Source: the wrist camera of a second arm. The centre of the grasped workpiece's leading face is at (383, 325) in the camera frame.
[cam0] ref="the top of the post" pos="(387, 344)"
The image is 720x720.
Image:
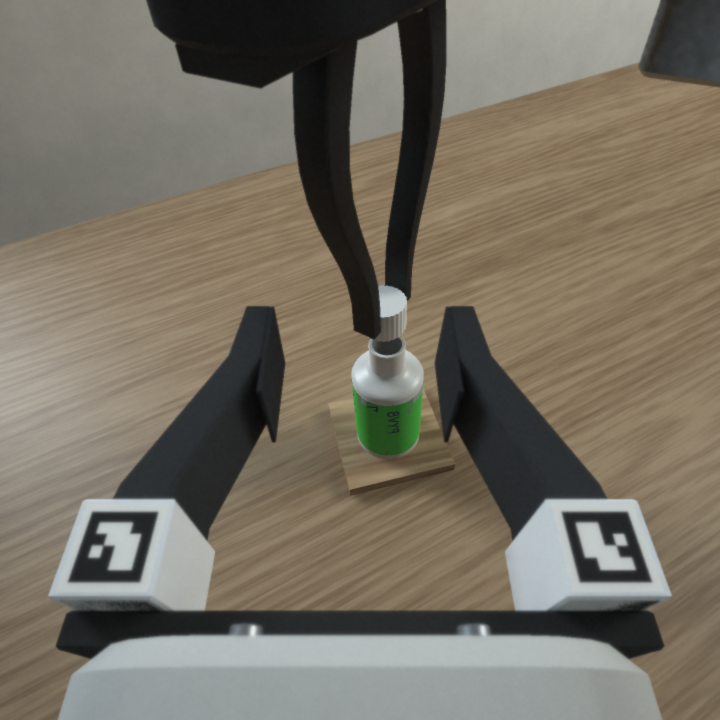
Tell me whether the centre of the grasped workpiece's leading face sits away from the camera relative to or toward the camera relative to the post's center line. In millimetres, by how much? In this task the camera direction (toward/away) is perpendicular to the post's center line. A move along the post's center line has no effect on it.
Away, 6.5 mm
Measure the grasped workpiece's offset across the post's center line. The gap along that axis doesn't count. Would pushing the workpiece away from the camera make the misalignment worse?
Yes
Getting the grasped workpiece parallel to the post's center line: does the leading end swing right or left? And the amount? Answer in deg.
0°
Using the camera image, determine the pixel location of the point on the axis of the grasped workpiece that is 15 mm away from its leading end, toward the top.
(382, 301)
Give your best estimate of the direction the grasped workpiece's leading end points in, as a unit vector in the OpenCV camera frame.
[0.05, 0.67, 0.74]
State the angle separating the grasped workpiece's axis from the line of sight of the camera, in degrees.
46°
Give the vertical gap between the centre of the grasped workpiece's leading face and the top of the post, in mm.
6.4 mm
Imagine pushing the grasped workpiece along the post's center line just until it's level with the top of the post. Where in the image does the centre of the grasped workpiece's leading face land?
(383, 334)
